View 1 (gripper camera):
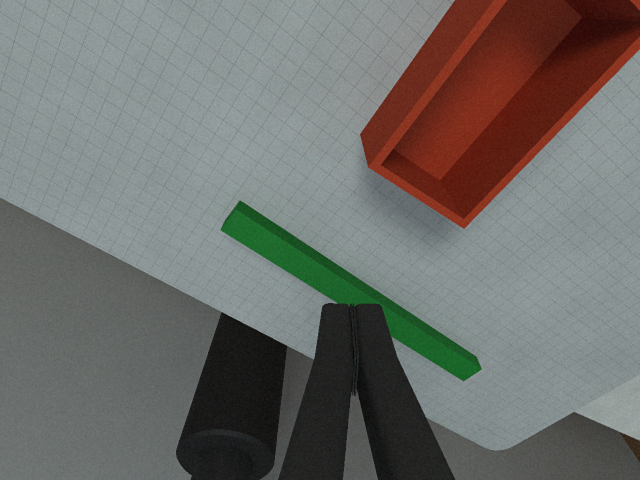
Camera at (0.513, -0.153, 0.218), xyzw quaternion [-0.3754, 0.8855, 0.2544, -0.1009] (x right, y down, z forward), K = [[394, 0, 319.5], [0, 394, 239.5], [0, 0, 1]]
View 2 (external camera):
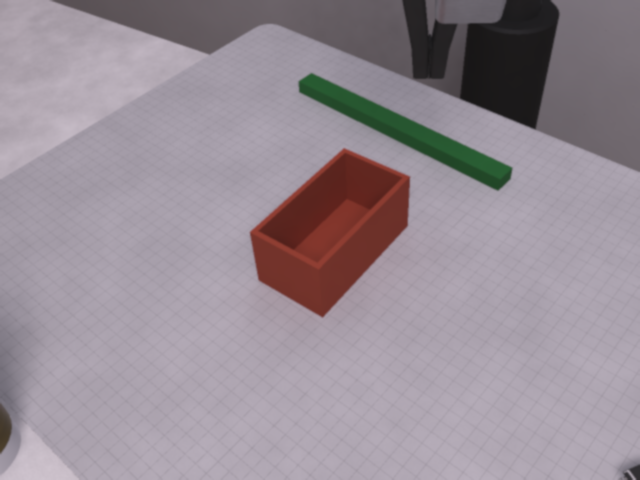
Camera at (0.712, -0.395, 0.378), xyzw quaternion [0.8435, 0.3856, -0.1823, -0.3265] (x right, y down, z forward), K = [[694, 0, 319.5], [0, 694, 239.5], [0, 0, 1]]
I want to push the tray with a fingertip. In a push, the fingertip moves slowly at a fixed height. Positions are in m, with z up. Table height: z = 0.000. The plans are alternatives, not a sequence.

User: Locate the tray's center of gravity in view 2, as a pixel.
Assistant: (334, 233)

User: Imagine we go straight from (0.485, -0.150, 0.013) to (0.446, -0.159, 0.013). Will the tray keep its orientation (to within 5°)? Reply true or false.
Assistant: false

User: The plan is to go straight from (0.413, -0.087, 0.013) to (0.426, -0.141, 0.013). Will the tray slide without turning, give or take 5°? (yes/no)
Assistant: yes

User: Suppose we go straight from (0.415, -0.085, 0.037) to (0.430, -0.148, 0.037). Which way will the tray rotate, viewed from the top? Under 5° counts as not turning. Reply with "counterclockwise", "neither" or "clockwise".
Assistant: neither
